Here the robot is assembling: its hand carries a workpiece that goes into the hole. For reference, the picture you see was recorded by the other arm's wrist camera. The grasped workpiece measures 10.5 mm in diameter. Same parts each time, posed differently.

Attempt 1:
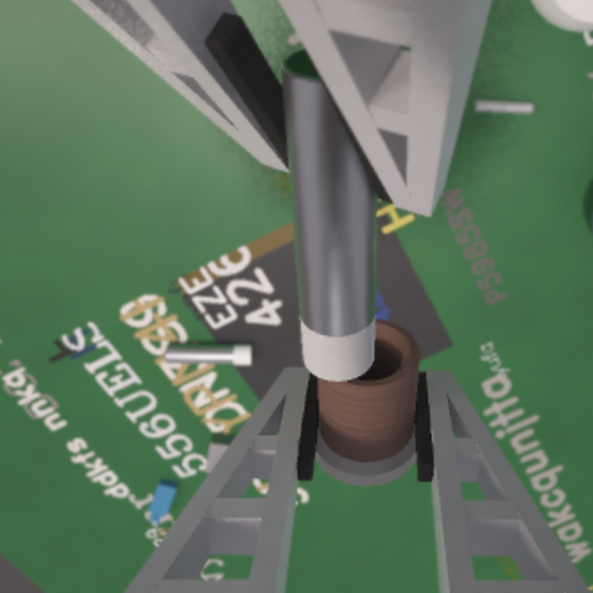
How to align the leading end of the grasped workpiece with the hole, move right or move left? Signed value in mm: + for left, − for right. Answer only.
-4.5
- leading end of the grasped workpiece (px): (339, 357)
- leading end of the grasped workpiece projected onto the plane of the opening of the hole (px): (339, 376)

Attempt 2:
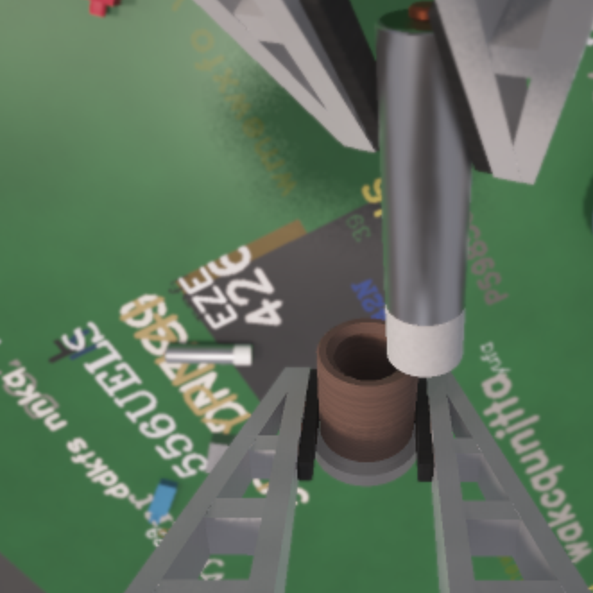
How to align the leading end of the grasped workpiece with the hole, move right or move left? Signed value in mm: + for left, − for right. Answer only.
8.4
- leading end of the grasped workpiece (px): (424, 353)
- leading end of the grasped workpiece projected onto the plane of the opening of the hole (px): (420, 400)

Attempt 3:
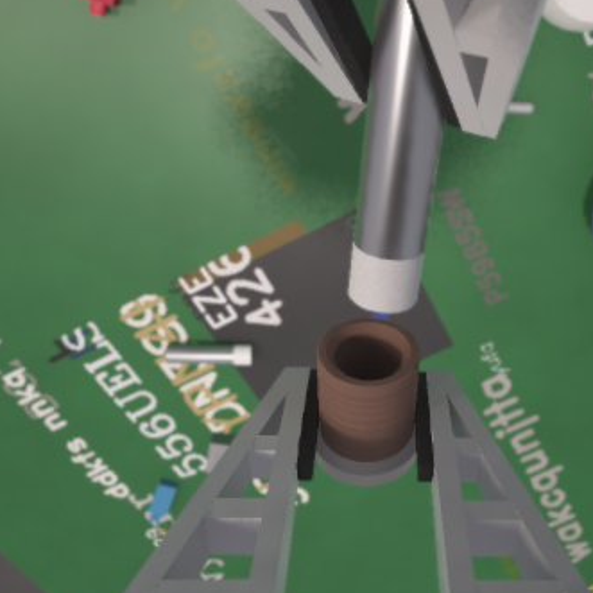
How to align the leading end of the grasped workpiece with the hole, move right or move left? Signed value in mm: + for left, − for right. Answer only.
1.9
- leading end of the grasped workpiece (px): (382, 296)
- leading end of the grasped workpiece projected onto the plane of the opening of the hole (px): (380, 344)

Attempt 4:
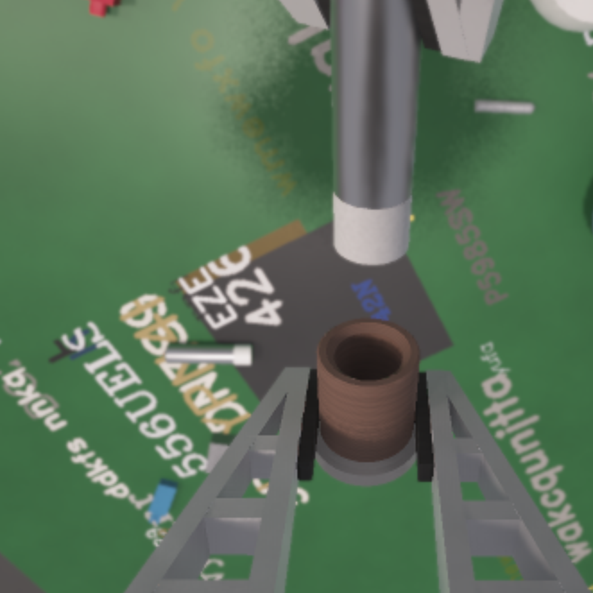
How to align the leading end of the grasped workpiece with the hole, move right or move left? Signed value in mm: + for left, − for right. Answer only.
0.0
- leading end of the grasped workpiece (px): (371, 245)
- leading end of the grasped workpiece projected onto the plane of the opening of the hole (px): (368, 350)

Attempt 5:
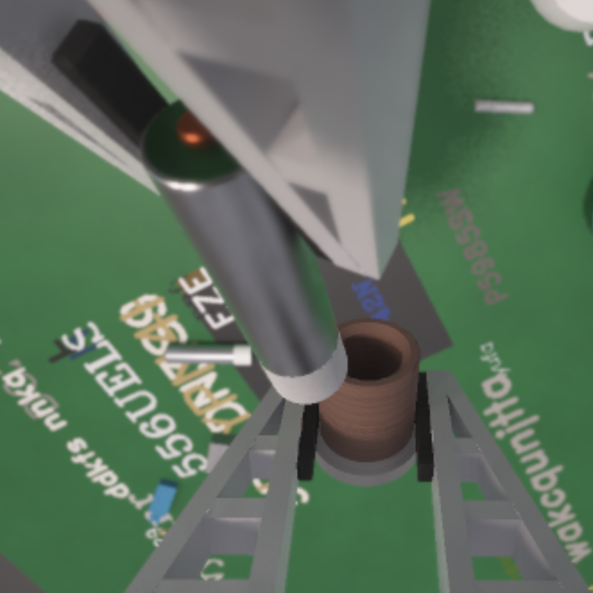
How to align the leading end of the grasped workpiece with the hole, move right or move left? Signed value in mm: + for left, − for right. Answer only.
-8.7
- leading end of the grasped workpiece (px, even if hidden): (309, 368)
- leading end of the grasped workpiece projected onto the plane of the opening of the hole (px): (312, 412)

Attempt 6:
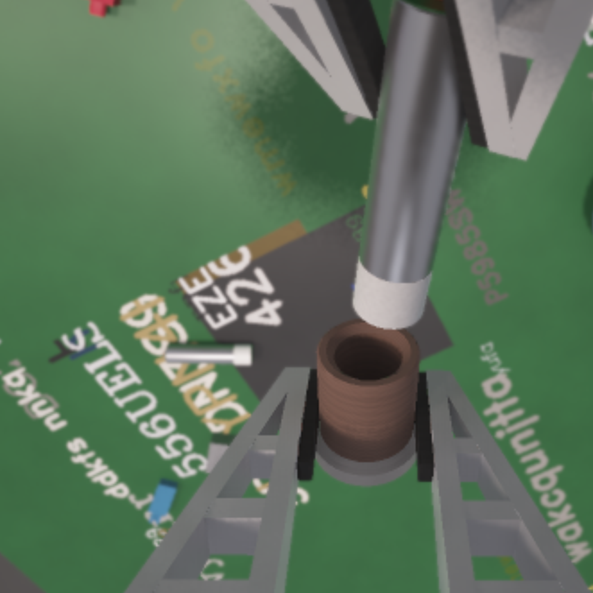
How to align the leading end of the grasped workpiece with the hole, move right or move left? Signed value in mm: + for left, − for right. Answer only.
2.7
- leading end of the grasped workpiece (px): (388, 306)
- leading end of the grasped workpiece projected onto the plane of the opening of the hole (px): (385, 358)

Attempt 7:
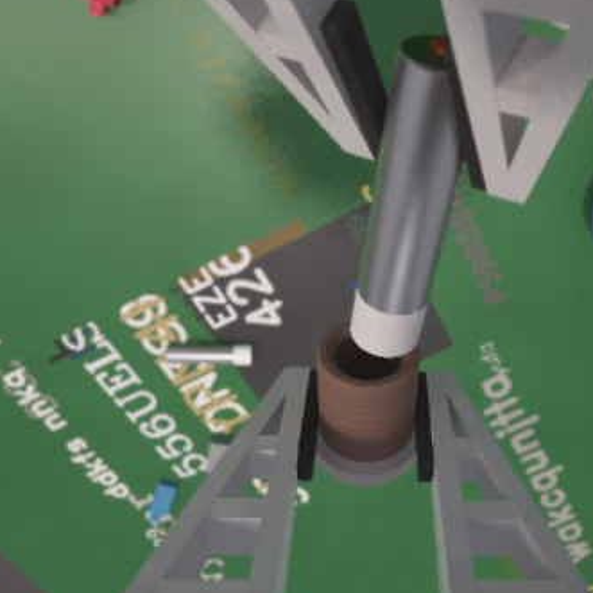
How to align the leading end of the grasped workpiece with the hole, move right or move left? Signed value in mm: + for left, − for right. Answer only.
2.3
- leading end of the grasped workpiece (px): (384, 333)
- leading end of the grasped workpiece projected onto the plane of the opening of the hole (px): (383, 358)

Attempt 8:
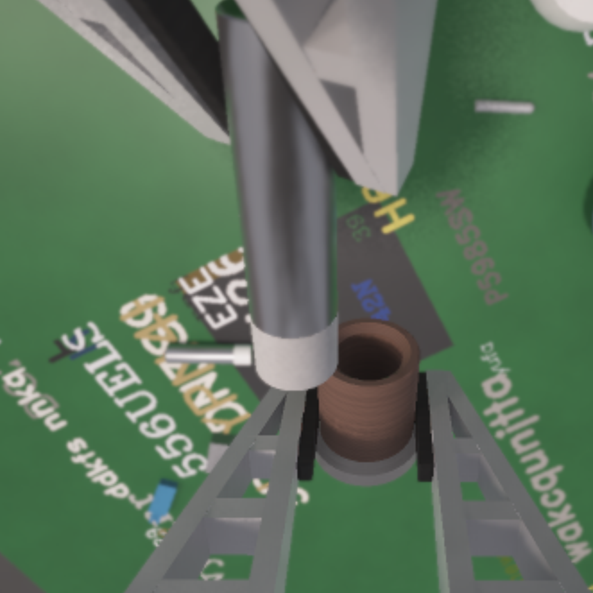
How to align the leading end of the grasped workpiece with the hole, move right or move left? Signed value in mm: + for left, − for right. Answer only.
-10.3
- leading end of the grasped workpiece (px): (297, 363)
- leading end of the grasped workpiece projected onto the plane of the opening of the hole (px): (301, 423)
